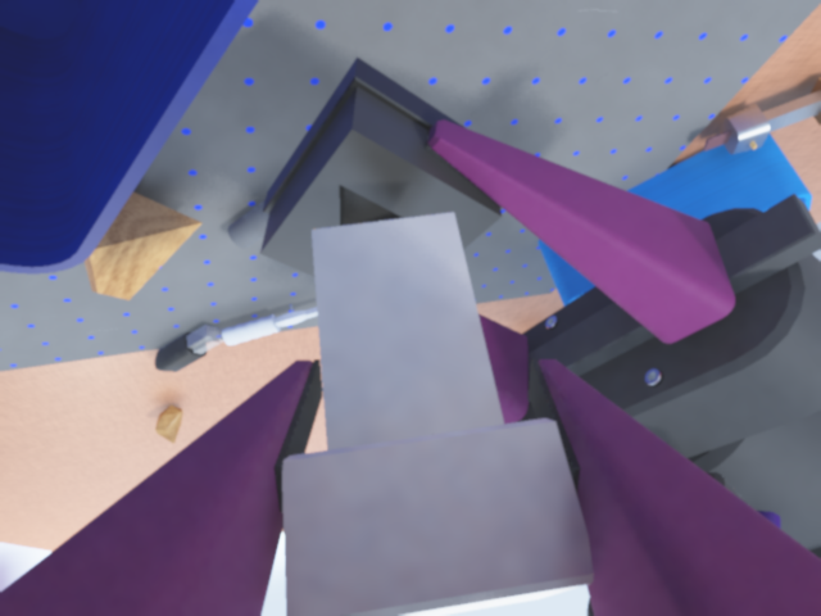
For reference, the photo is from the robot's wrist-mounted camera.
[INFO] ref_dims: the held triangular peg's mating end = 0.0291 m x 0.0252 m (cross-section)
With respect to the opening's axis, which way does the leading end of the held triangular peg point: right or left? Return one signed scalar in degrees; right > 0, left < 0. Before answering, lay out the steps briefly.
Leading end at (385, 243)
50 mm back along its center line: (420, 476)
If it were straight, that would be at (374, 468)
The difference has a component of 48.3 px right
At about 6.0 px/mm, that's 48.3 / 6.0 = 8.0 mm
Its back end leans asin(8.0 / 50) = 9° that way, so its leading end points left
So: -9
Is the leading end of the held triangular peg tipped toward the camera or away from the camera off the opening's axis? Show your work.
If it were straight, the held triangular peg would be seen about 46° from end-on
It's seen about 53° from end-on
Its back end leans 53 - 46 = 7° away from the camera, so its leading end points toward the camera
So: Toward
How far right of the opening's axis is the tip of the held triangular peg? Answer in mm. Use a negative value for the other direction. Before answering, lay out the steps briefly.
Leading end at (385, 243), opening at (376, 235)
Gap along the axis ≈ 12.0 mm
Pushed straight in, it lands at (387, 204)
Its miss has a component of 9.0 px right
Scale that way ≈ 4.25 px/mm
Offset = 9.0 / 4.25 = 2.1 mm
So: 2.1
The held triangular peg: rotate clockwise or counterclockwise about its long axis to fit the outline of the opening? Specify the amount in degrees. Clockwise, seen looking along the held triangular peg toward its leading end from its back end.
Clockwise, 37°
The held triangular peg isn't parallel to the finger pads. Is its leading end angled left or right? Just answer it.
Left
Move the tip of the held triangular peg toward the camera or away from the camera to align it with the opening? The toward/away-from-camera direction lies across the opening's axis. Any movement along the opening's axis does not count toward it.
Away
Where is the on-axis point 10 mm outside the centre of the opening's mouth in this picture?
(374, 267)
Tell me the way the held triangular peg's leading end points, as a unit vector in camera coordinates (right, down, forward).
[-0.14, -0.86, 0.50]
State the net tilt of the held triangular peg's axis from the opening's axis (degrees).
11°
